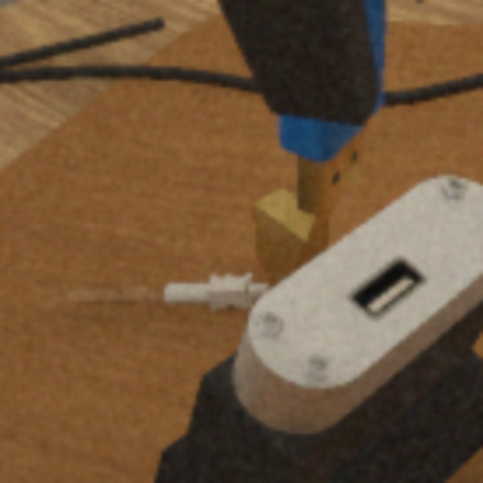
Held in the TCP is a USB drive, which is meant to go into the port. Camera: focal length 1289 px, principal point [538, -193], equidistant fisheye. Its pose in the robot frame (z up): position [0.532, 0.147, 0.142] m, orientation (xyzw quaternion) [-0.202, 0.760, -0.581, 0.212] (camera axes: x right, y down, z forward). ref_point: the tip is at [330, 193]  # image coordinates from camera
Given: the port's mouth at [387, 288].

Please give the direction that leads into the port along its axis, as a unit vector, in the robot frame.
[0.49, 0.00, -0.87]

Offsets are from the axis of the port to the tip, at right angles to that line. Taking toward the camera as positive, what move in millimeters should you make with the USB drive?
-6 mm

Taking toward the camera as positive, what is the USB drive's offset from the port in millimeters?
6 mm

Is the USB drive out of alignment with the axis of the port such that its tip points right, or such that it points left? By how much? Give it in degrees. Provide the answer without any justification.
right, 15°
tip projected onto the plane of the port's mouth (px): [298, 282]
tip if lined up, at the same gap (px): [426, 201]

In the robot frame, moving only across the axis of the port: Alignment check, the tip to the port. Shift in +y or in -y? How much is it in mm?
-y, 11 mm

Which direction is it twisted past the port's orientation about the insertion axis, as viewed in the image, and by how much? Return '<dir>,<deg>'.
counterclockwise,13

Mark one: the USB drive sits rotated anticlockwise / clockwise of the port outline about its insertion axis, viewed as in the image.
anticlockwise

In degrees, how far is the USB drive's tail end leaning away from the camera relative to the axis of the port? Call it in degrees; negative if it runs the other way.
7

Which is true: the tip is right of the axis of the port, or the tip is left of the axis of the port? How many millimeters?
left, 13 mm

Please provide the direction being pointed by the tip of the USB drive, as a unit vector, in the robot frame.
[0.22, 0.00, -0.98]
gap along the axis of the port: 22 mm

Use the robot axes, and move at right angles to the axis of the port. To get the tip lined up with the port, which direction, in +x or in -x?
-x
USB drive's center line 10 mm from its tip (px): [331, 137]

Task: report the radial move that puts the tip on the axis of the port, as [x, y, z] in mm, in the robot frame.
[-8.4, -10.8, -4.7]
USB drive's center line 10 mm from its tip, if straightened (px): [347, 148]
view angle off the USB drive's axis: 51°
